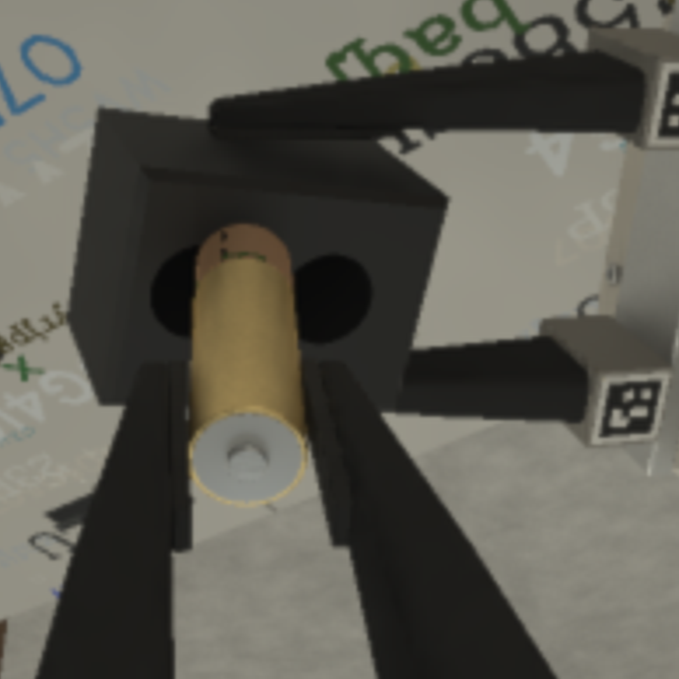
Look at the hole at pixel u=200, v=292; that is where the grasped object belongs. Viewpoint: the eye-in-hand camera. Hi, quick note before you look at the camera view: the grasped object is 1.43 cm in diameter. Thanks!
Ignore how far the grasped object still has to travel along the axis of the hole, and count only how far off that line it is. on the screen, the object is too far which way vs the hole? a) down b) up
b
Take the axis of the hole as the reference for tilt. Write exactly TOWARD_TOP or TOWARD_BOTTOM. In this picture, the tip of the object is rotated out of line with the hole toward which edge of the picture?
TOWARD_TOP
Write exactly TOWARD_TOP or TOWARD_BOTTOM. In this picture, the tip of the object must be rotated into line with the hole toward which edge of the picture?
TOWARD_BOTTOM
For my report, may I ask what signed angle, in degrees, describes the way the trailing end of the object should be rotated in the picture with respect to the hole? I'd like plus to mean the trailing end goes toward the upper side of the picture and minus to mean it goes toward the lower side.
+3°
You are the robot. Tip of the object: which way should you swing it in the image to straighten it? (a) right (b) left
b
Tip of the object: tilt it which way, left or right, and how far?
16° to the left
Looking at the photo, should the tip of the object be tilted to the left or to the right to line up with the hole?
To the left.
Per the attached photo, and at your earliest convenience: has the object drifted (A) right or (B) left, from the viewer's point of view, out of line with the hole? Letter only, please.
A
